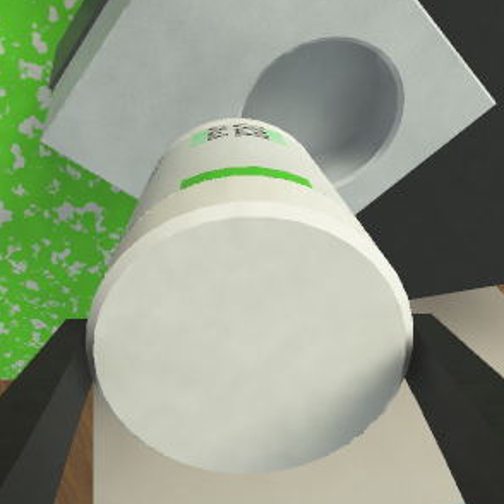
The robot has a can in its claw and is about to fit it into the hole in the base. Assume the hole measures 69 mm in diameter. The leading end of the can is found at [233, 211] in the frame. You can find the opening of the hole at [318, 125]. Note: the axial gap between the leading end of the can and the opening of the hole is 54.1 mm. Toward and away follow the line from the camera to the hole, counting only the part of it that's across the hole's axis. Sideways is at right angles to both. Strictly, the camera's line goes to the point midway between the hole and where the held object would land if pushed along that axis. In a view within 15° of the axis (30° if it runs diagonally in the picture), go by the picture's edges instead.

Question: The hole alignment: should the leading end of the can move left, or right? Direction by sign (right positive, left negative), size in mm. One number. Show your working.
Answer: Leading end at [233, 211], hole at [318, 125]
Gap along the axis ≈ 54.1 mm
Pushed straight in, it lands at [220, 134]
Its miss has a component of 97.1 px left
Scale that way ≈ 2.36 px/mm
Offset = 97.1 / 2.36 = 41.1 mm
=> 41.1

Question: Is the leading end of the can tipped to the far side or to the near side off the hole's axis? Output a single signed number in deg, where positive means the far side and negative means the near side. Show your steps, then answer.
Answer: Leading end at [233, 211]
50 mm back along its center line: [239, 269]
If it were straight, that would be at [252, 316]
The difference has a component of 41.1 px to the near side
At about 2.38 px/mm, that's 41.1 / 2.38 = 17.3 mm
Its rear end leans asin(17.3 / 50) = 20° that way, so its leading end points to the far side
=> 20
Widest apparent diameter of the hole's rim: 170 px
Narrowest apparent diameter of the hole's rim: 136 px
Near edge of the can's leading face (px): [202, 130]
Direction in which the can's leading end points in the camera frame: [0.03, -0.48, 0.87]
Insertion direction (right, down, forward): [-0.07, -0.75, 0.66]
